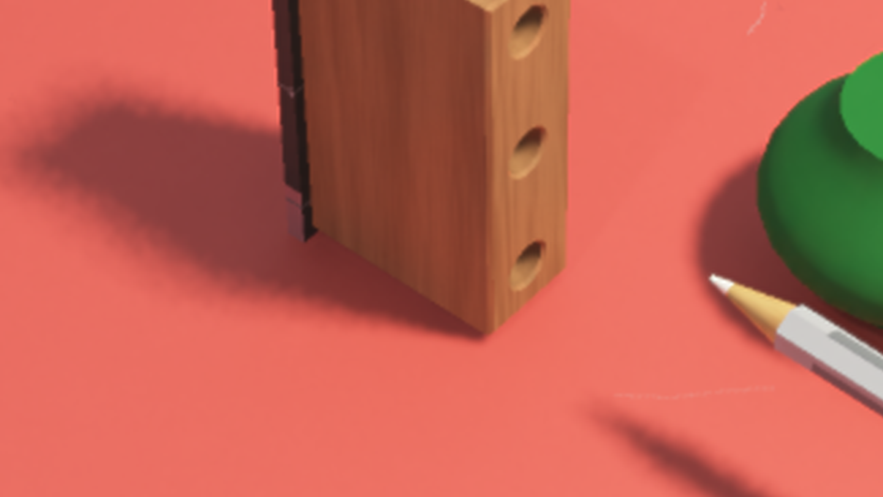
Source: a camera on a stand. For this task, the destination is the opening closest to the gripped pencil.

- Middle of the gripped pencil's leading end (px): (711, 278)
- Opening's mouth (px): (528, 152)
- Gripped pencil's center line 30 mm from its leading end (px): (853, 368)
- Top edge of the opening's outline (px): (541, 130)
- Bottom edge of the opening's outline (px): (514, 175)
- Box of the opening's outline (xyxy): [511, 129, 544, 175]
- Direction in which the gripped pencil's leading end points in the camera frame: [-0.80, -0.45, 0.41]
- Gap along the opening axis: 41 mm
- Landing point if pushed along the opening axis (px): (528, 169)
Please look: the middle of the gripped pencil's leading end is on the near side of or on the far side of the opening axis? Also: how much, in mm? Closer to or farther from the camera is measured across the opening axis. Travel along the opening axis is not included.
Far side, 3 mm
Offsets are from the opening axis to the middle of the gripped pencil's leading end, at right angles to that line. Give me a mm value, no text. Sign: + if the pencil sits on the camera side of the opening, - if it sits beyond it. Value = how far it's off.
-3
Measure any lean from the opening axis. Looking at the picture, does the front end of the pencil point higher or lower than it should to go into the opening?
higher
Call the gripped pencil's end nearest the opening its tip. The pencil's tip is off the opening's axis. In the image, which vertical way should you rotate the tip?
Down
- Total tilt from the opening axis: 2°
